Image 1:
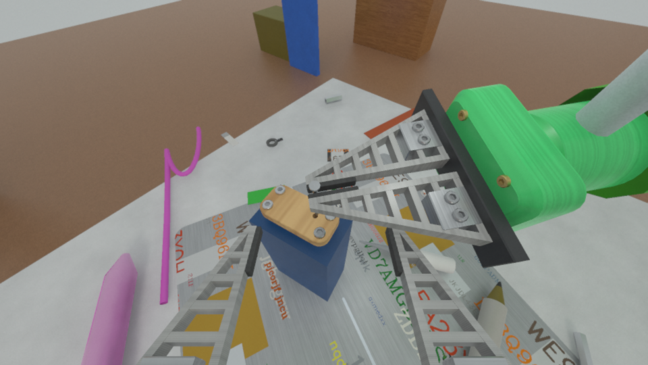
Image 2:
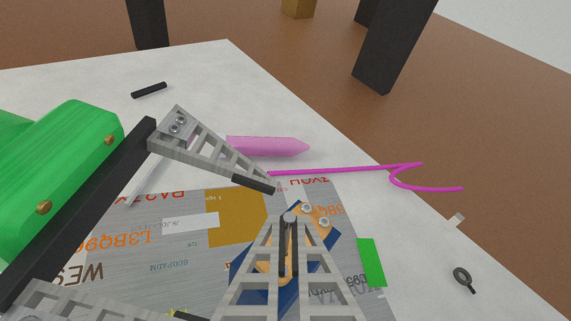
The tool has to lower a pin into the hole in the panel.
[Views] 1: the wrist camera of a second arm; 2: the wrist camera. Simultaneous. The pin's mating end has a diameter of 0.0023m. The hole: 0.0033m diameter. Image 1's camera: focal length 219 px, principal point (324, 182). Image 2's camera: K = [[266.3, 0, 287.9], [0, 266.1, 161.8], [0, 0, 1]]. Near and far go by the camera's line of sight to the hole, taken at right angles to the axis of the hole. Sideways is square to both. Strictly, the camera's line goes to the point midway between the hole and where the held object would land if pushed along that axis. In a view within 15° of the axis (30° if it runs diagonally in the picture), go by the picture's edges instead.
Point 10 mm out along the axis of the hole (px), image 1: (314, 206)
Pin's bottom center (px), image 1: (316, 215)
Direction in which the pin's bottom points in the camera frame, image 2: [-0.06, 0.69, 0.72]
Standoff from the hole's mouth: 0.2 mm
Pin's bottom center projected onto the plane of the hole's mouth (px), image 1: (317, 215)
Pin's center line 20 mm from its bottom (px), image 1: (315, 200)
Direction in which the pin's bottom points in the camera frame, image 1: [0.00, 0.51, 0.86]

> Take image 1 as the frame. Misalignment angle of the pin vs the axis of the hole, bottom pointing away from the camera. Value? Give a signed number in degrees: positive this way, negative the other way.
7
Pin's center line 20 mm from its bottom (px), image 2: (287, 235)
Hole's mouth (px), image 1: (315, 215)
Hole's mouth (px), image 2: (284, 253)
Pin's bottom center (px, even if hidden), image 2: (284, 255)

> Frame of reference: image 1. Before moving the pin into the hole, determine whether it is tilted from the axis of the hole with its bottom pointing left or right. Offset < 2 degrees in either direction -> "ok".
ok
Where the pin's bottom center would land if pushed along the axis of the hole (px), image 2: (284, 255)
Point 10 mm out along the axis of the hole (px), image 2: (288, 244)
